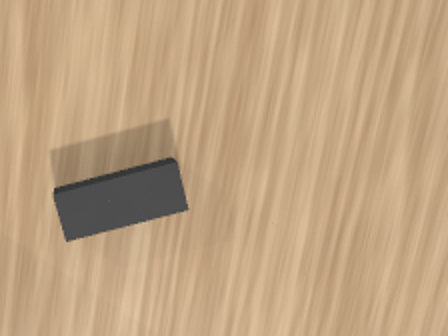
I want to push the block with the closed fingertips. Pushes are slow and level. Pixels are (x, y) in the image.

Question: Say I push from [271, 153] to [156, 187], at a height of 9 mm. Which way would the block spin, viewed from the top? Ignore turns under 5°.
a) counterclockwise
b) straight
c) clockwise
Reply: b
